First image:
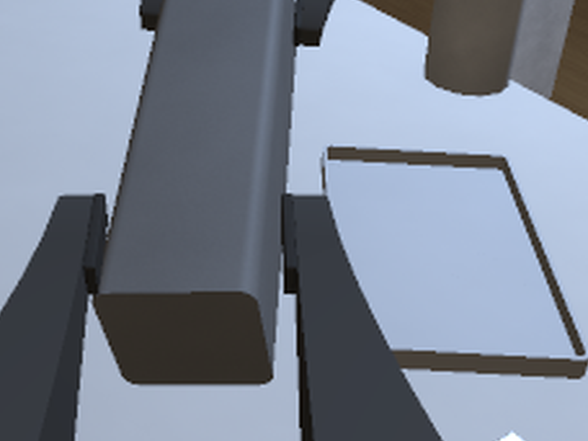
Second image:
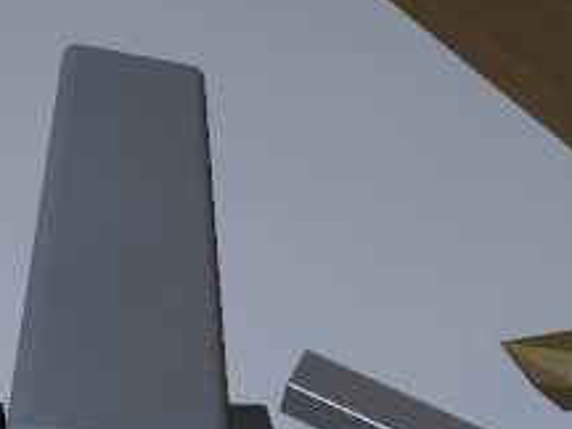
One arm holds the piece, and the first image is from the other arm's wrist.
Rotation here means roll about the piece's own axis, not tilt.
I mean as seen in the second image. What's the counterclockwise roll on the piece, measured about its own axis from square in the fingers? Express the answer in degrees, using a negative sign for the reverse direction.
-11.1

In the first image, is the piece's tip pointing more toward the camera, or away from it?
Toward

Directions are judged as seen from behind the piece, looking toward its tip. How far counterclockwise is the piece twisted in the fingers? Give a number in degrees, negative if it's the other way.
-11.1

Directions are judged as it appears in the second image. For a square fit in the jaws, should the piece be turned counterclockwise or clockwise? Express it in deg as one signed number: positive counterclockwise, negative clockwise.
+11.1

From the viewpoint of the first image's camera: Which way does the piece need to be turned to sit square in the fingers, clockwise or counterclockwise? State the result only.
Clockwise
